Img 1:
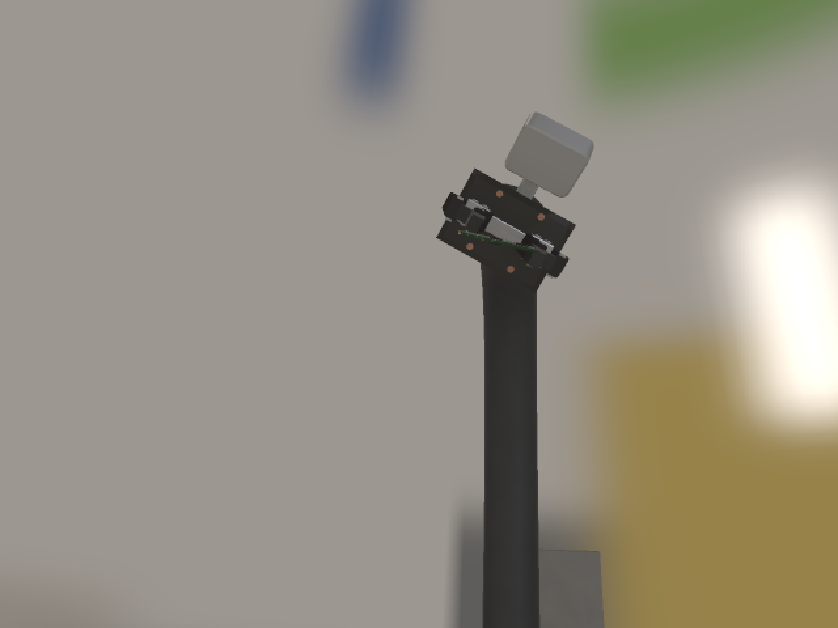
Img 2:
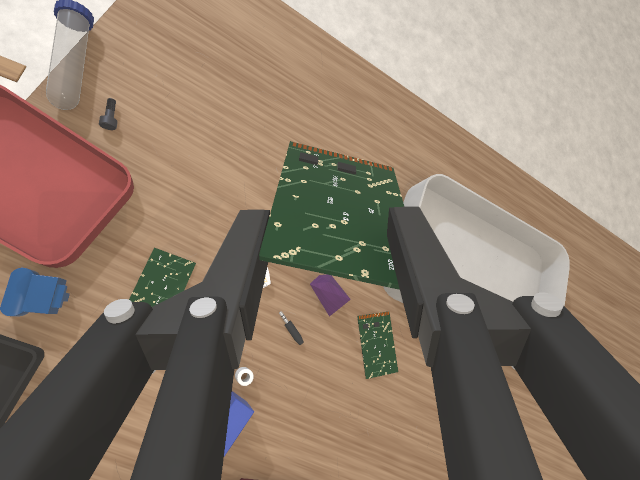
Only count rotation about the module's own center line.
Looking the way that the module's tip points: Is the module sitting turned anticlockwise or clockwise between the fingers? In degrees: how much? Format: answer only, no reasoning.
Clockwise, 16°

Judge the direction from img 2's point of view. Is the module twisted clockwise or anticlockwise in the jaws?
Clockwise

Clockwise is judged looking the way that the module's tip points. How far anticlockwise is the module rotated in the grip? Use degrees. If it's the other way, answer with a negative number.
-16

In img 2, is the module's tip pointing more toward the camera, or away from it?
Away
